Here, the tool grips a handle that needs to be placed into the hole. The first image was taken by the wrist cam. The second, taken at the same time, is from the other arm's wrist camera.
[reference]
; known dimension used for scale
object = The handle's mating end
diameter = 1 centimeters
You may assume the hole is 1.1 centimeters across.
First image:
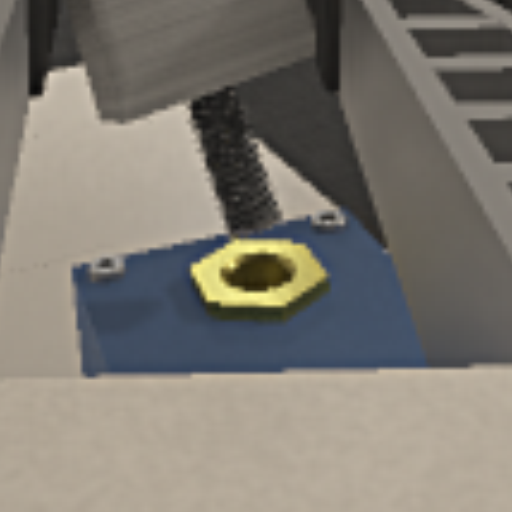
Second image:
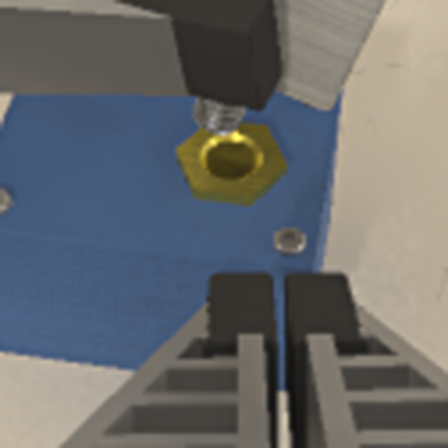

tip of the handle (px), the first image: (255, 227)
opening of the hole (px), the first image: (257, 271)
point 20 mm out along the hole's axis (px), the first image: (248, 157)
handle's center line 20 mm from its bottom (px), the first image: (214, 108)
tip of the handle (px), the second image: (214, 119)
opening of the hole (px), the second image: (231, 156)
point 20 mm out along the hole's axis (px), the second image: (231, 87)
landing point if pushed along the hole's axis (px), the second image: (215, 151)
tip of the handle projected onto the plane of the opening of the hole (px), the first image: (260, 282)
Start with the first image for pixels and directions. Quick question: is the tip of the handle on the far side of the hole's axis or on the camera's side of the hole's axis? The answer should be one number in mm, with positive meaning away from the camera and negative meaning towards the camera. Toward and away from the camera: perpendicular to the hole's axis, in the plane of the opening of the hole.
-4
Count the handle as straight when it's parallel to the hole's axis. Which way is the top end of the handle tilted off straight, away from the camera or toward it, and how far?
Away from the camera, 16.3 degrees
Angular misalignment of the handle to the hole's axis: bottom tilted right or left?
right
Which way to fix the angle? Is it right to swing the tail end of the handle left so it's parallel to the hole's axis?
no
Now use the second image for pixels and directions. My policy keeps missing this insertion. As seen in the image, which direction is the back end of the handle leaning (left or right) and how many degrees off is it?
Right, 20.9 degrees
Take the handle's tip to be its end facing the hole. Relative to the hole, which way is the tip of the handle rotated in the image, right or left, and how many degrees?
Left, 20.9 degrees
